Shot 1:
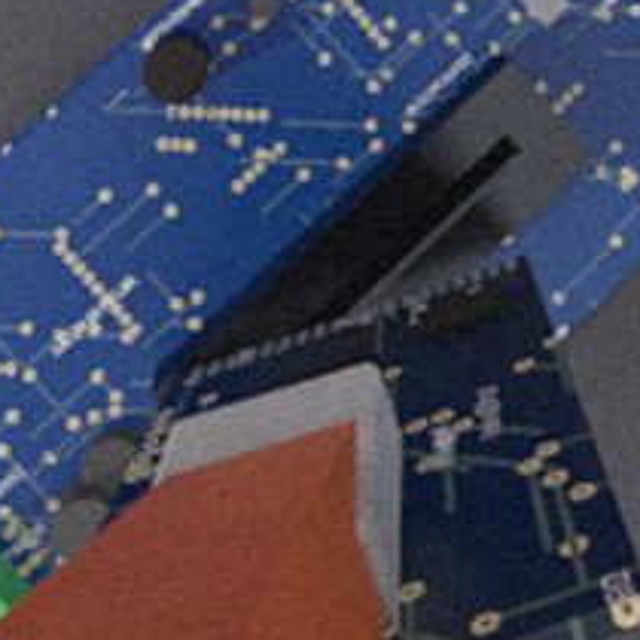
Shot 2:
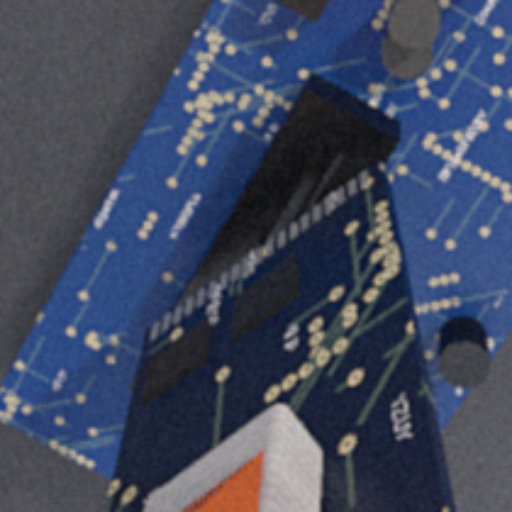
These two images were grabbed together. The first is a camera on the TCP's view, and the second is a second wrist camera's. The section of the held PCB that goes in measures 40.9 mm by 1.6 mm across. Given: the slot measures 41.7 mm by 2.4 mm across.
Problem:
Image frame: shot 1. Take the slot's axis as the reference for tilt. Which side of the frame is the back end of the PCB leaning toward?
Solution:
Left
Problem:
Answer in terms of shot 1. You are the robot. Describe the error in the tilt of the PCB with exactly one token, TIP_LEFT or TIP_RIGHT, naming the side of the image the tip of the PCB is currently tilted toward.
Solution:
TIP_RIGHT
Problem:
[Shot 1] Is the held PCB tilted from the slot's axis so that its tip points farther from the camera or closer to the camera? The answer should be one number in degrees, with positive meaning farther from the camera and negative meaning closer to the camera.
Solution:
6
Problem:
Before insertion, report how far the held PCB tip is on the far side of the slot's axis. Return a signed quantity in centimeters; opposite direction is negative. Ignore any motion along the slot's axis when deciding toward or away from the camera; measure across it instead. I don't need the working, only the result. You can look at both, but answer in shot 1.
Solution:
0.3
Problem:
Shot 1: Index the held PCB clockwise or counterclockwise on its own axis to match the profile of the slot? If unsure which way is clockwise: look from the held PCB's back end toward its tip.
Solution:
Counterclockwise
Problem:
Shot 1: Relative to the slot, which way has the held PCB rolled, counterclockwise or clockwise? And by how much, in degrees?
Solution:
23° clockwise
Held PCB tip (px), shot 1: (353, 321)
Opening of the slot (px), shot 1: (378, 272)
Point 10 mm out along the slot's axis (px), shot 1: (387, 308)
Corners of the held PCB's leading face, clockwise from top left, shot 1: (175, 375), (524, 253), (528, 267), (180, 390)
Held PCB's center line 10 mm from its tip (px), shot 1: (349, 353)
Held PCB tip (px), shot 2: (265, 248)
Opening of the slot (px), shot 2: (259, 269)
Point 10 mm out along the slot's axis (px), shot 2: (246, 310)
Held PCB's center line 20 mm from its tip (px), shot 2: (260, 344)
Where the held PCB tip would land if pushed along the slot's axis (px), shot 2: (268, 238)
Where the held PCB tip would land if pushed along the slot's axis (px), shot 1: (351, 310)
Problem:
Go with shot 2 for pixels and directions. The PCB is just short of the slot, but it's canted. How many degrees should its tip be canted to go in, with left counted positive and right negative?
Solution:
-8°
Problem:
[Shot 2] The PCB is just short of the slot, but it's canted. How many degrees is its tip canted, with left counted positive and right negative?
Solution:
+8°
